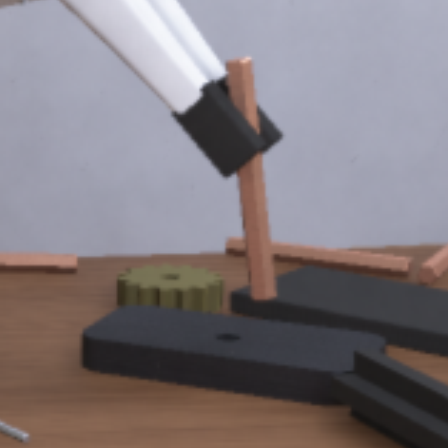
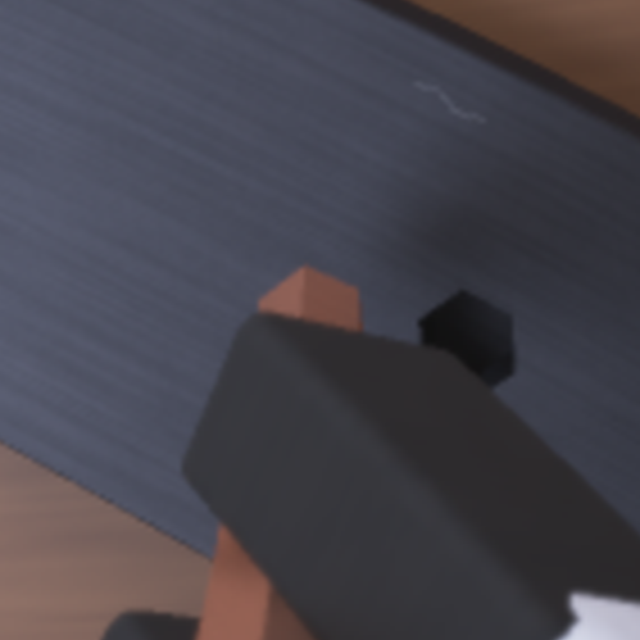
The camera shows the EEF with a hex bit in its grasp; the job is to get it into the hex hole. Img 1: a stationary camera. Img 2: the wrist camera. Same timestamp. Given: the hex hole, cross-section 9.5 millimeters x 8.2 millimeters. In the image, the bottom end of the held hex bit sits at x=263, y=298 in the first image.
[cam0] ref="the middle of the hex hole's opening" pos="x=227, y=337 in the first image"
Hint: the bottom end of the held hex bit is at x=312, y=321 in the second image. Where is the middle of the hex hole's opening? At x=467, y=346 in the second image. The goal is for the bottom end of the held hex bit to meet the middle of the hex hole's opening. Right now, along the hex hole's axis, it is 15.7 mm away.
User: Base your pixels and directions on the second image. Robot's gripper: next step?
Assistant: Tilt the hex bit's rear end 9° left, pivoting on its tip. Move the hex bit 11.8 mm right and 2.6 mm toward the bottom of the picture. Then slide it straight in.
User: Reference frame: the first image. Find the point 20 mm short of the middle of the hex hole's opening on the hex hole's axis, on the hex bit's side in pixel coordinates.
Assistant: x=230, y=282
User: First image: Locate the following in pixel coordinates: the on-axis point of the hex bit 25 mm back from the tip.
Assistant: x=256, y=227
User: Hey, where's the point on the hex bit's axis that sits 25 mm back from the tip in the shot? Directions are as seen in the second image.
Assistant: x=303, y=430
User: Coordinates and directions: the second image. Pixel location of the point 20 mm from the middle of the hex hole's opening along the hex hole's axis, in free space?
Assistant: x=442, y=409
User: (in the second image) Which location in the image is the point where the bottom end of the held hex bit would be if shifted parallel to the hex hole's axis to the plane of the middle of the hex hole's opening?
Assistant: x=341, y=279
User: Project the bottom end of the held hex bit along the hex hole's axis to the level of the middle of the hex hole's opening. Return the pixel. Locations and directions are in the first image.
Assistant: x=261, y=341
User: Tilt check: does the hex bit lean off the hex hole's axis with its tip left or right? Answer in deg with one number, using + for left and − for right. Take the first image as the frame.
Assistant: -8
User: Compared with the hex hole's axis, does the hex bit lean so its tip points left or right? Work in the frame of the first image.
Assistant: Right
